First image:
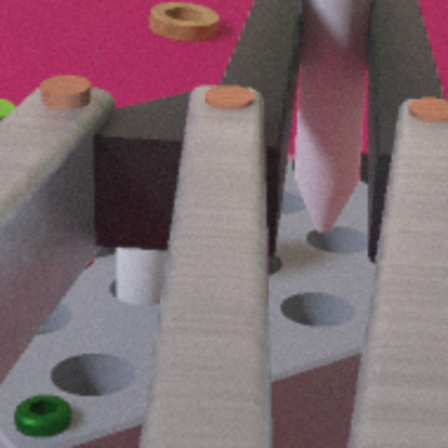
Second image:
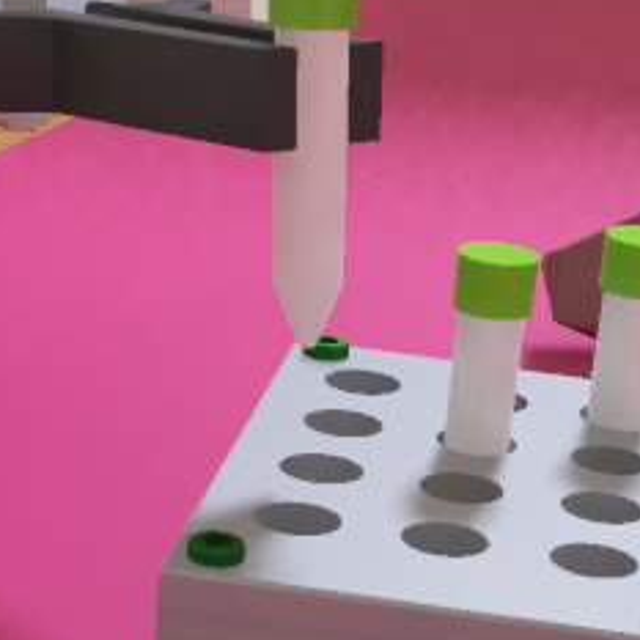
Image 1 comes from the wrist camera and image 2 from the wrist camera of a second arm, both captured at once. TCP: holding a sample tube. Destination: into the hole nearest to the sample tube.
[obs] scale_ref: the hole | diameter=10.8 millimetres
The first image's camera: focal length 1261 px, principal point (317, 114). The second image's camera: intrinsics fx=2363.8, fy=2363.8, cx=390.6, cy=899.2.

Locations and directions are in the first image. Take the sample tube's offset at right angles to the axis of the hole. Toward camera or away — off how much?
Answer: 4.5 mm toward the camera.
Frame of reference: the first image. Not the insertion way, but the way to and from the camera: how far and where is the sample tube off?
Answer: 4.5 mm too close to the camera
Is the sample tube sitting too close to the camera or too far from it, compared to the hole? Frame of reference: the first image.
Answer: Too close
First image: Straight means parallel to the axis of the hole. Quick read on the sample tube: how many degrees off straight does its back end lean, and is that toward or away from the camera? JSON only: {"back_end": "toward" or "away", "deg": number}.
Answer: {"back_end": "toward", "deg": 6}
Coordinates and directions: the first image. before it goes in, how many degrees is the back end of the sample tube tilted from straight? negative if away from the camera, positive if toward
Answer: +6°
